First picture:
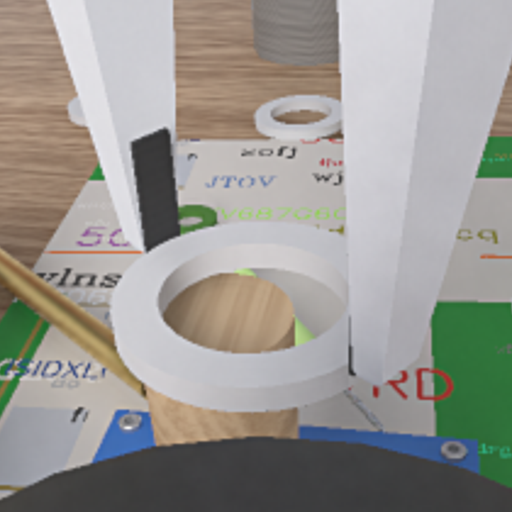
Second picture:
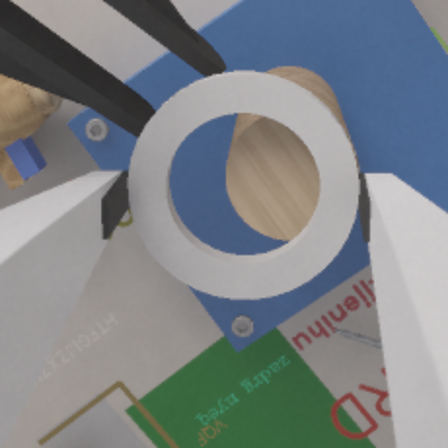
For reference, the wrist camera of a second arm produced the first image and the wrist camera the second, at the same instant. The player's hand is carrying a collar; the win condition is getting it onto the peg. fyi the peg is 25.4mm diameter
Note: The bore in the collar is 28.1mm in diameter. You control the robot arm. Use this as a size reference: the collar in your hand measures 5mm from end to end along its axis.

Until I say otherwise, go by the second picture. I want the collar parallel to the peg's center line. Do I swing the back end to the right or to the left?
right
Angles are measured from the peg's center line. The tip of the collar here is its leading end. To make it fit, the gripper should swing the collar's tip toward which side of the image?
Left
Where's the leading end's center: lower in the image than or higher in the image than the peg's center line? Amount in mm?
lower, 0.5 mm
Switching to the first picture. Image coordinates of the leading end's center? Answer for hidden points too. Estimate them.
[253, 319]
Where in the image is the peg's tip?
[213, 315]
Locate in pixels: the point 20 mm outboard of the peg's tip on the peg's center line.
[201, 201]
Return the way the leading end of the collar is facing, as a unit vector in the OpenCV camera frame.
[0.06, 0.77, 0.63]
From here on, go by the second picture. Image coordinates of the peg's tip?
[292, 176]
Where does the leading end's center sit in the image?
[245, 182]
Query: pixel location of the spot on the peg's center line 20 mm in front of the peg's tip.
[294, 204]
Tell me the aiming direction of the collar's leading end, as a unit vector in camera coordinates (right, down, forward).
[0.01, -0.16, 0.99]
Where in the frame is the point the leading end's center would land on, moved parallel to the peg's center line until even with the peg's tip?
[245, 178]
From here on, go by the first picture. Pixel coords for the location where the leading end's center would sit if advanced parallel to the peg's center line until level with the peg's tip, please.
[255, 336]
